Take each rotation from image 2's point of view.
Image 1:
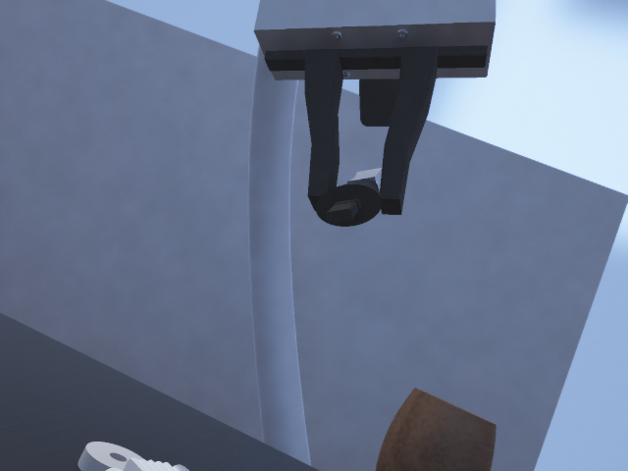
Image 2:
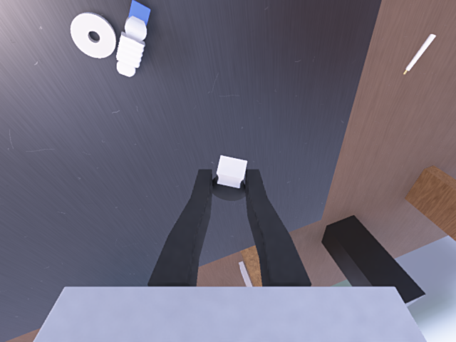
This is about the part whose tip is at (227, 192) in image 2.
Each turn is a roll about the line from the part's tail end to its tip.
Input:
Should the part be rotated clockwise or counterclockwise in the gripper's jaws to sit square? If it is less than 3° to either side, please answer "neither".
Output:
counterclockwise
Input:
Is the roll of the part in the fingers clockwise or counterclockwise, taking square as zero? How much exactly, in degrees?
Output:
12° clockwise
